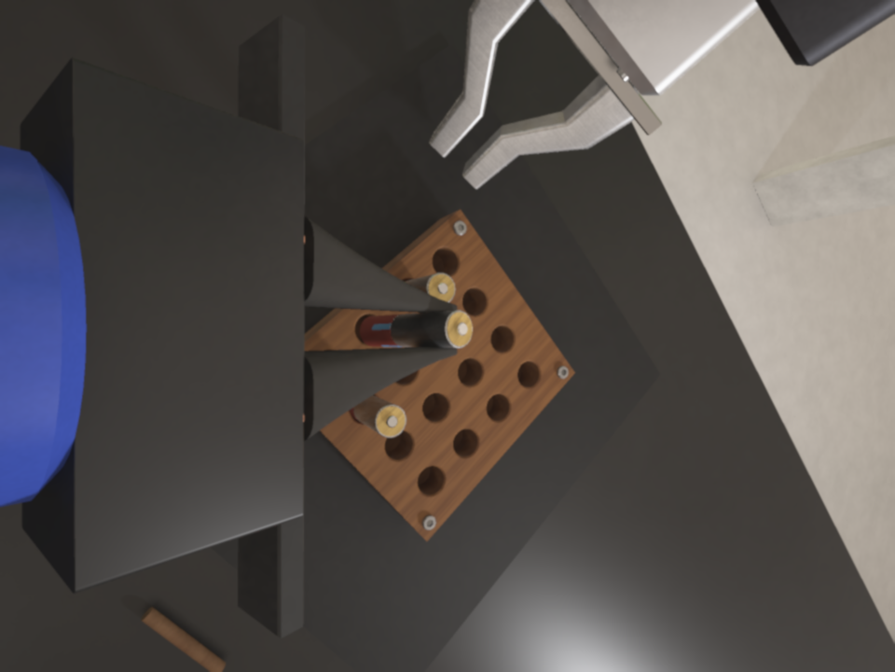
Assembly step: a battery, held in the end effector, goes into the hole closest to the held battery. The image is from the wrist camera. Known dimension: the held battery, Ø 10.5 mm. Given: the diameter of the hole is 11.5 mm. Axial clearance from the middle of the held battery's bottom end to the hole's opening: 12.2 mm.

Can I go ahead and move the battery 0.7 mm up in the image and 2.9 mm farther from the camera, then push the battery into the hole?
No. Tilt the battery's tail end 16.5° closer to the camera, pivoting on its tip. Then make that move, and push it straight in.
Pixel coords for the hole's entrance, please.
(370, 329)
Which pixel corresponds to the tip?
(372, 331)
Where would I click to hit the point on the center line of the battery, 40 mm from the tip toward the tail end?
(450, 329)
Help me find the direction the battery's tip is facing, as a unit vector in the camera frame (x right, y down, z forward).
[-0.67, 0.01, 0.74]
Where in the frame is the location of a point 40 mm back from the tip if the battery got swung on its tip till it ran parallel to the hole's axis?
(415, 332)
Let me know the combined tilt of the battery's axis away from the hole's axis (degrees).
16.6°
